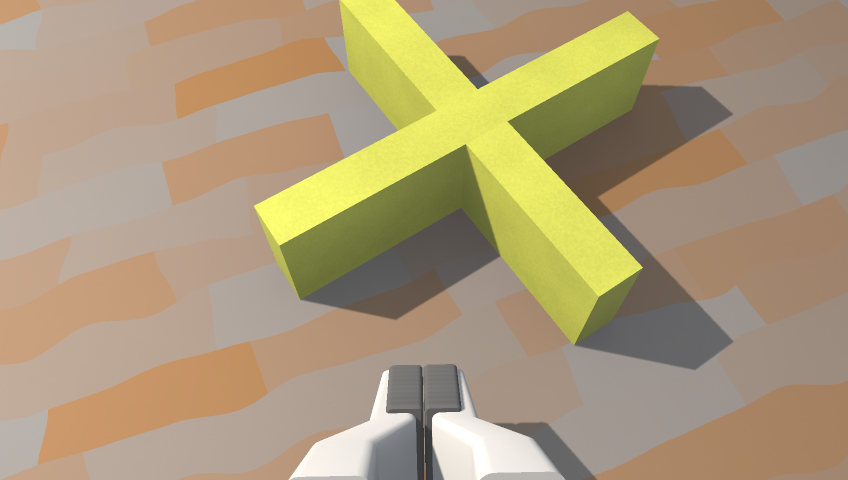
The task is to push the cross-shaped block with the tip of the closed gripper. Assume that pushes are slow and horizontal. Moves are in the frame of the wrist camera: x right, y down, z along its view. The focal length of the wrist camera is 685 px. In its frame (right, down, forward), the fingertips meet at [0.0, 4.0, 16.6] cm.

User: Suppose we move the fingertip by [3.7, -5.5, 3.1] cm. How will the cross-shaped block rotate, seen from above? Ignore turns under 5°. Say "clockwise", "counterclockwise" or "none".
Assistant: counterclockwise

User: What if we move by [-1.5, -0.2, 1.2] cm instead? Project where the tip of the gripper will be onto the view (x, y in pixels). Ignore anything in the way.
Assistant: [367, 386]

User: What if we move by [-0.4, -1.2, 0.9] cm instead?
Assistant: [409, 351]

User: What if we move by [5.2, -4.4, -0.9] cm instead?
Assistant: [648, 222]
